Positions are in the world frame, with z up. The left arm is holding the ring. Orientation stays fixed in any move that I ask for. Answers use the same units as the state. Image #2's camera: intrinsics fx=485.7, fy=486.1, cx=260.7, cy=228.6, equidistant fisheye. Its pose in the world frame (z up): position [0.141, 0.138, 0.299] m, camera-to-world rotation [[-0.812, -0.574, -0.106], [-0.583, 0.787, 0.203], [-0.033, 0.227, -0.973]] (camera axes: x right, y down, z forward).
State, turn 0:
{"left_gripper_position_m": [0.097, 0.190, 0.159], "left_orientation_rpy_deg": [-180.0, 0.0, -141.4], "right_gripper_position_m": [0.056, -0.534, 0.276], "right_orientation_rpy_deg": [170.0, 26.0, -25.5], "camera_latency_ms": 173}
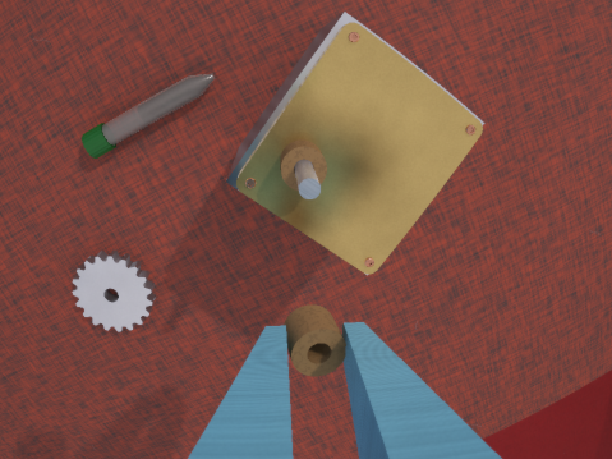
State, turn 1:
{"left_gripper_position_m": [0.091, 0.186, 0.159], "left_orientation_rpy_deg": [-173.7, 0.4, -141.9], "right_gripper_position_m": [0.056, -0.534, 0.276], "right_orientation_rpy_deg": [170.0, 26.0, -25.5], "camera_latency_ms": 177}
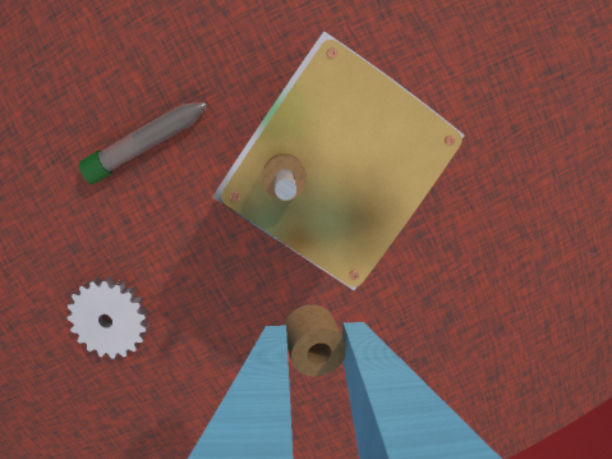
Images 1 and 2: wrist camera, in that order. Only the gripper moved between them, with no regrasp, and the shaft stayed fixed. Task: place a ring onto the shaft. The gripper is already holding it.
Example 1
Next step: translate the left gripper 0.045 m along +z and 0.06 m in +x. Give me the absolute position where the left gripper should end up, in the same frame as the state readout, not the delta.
[0.151, 0.186, 0.204]

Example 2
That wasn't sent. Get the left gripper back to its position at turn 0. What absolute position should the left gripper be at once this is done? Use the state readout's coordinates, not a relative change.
[0.097, 0.190, 0.159]
